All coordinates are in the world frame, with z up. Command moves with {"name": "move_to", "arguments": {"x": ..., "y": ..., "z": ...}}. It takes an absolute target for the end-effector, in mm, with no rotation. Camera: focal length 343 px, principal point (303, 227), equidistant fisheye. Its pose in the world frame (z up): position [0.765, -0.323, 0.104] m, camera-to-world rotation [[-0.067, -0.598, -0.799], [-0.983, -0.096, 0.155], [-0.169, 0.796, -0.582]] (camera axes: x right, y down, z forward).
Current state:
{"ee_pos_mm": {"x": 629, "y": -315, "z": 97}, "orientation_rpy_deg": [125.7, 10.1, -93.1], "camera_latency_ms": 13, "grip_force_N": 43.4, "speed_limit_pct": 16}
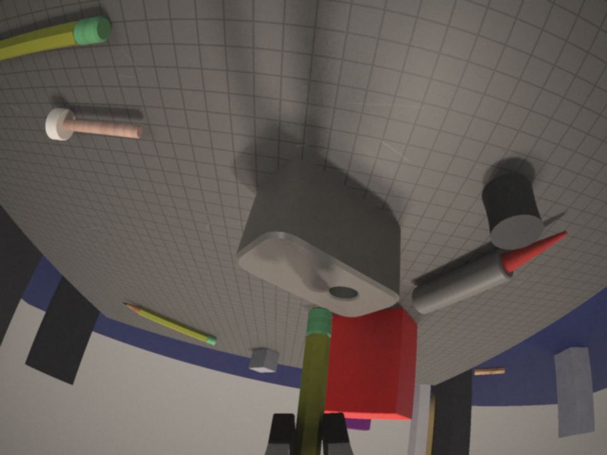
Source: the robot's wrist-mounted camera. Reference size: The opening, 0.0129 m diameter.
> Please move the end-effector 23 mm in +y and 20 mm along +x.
{"name": "move_to", "arguments": {"x": 649, "y": -292, "z": 97}}
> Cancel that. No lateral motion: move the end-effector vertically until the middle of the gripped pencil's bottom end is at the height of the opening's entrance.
{"name": "move_to", "arguments": {"x": 629, "y": -315, "z": 88}}
